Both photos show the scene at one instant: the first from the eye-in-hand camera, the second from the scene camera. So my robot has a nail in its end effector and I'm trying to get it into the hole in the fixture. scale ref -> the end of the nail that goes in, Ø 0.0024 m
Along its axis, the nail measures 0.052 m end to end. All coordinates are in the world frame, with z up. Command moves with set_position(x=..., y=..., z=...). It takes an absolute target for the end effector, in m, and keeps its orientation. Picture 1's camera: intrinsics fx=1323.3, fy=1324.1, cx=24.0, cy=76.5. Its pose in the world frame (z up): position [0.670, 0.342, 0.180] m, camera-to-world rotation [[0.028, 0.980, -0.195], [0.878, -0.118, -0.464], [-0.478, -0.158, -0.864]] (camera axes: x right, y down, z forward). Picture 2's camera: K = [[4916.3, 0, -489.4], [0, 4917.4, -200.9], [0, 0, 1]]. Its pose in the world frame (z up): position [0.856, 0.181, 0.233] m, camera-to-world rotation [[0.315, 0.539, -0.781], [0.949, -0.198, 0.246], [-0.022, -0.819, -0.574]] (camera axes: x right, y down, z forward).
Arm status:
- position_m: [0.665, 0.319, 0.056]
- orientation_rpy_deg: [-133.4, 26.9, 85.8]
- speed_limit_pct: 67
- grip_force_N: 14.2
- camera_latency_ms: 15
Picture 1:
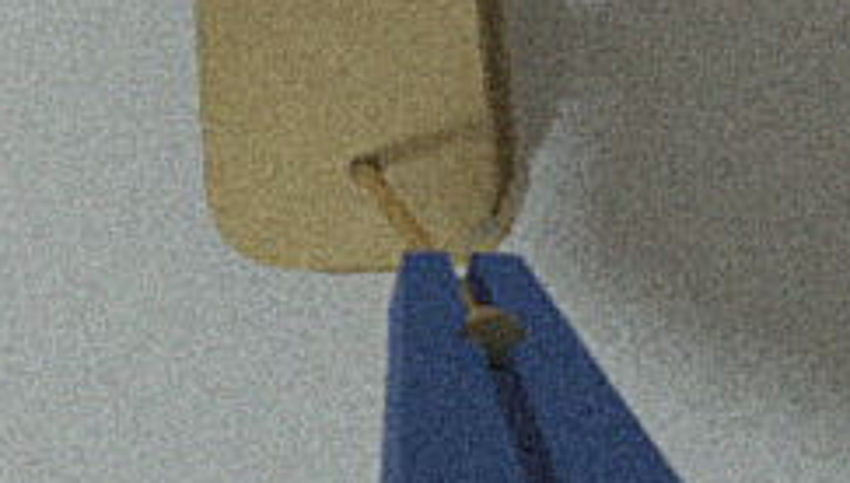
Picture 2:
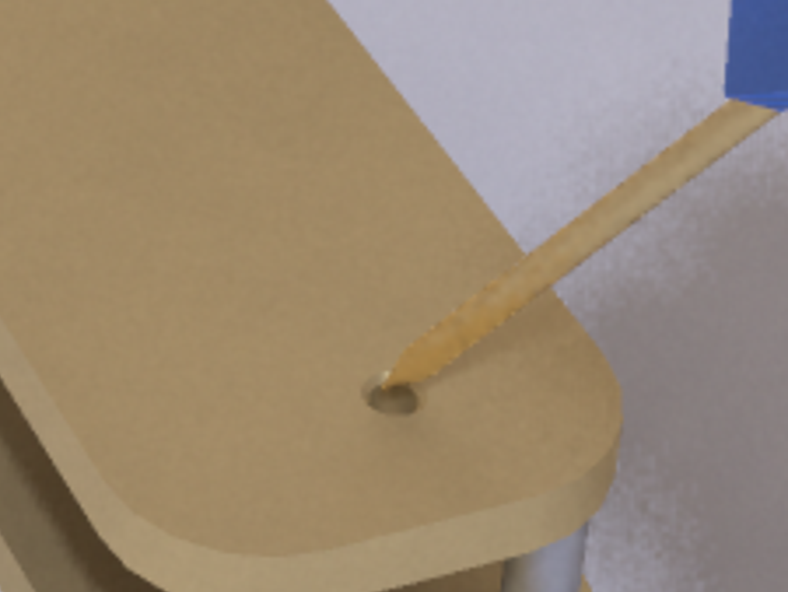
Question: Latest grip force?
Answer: 14.2 N

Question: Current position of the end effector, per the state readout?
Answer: [0.665, 0.319, 0.056]

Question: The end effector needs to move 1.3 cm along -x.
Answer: set_position(x=0.652, y=0.319, z=0.056)
